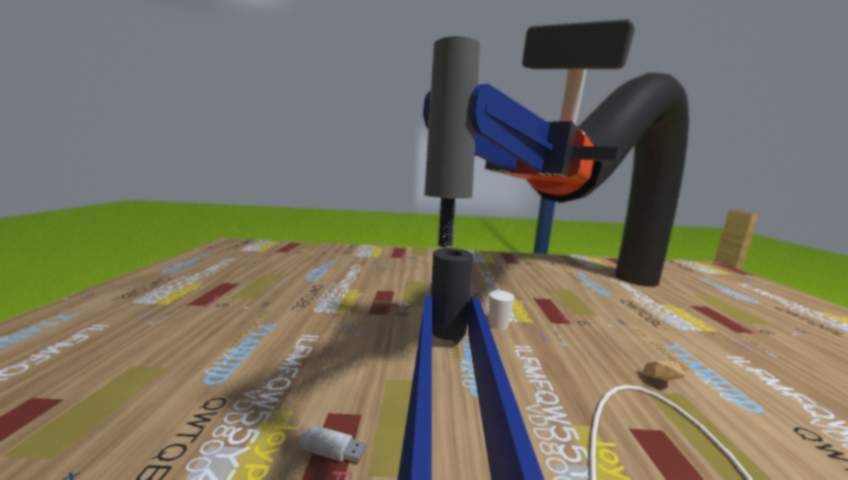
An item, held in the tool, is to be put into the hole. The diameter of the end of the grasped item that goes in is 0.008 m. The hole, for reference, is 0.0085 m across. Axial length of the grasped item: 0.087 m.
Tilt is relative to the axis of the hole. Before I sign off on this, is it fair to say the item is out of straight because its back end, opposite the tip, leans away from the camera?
Yes

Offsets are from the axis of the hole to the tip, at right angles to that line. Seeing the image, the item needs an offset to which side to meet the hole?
The right

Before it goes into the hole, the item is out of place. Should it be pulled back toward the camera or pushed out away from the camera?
Pulled back

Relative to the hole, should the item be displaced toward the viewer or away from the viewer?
Toward the viewer

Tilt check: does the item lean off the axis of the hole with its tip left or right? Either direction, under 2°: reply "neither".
neither
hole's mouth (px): [453, 253]
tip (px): [445, 245]
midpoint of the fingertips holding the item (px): [448, 104]
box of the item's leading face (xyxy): [437, 243, 453, 247]
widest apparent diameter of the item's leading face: 16 px
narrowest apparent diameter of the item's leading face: 4 px
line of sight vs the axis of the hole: 73°
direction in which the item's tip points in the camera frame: [-0.04, 0.97, 0.23]
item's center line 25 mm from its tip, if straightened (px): [448, 193]
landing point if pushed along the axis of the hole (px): [445, 246]
